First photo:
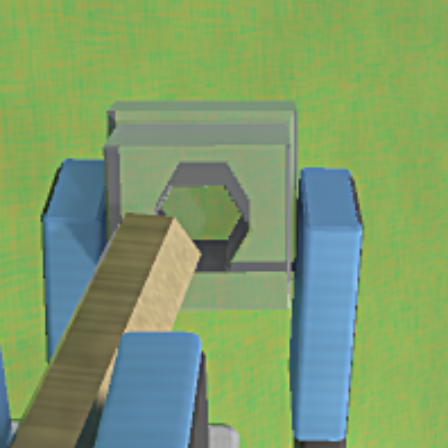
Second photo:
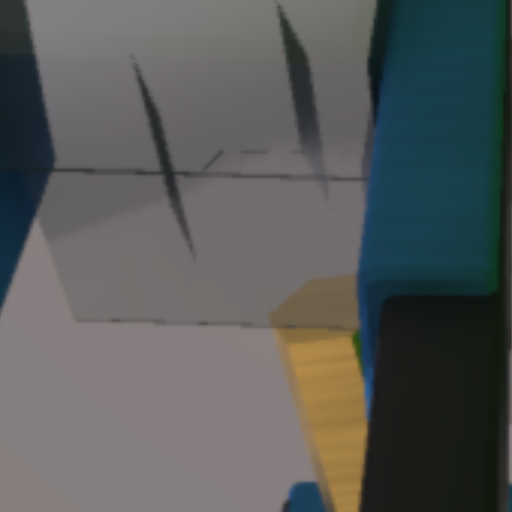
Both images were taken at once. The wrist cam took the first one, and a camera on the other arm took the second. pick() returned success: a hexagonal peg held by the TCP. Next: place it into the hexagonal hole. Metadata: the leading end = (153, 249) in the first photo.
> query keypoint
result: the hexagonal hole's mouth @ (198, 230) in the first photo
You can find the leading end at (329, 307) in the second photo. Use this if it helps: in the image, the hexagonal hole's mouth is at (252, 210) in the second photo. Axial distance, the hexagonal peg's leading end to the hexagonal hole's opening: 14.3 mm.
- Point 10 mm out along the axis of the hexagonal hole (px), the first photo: (195, 250)
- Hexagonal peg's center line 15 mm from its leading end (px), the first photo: (113, 339)
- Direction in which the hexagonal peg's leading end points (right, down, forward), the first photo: [0.16, -0.61, 0.78]
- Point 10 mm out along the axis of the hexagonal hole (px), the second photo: (268, 287)
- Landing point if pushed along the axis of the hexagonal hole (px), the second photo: (311, 199)
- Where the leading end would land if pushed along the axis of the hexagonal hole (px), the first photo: (162, 220)
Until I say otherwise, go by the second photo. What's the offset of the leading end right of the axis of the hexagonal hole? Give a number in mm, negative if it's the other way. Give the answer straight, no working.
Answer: 4.4
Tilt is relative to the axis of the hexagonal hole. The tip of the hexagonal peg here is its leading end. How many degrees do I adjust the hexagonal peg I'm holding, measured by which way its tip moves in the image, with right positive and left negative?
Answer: 5°
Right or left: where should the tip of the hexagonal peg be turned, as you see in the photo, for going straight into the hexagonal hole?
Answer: right
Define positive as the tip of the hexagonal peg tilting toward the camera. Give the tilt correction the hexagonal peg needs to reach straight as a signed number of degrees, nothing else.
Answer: 25
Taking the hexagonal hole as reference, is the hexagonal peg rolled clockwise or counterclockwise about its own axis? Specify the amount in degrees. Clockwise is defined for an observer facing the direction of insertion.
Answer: 1° clockwise
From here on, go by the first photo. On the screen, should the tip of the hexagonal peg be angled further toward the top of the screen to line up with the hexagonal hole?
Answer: No
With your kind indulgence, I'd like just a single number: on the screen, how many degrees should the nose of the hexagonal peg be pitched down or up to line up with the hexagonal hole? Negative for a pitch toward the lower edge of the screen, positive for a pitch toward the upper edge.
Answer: -23°
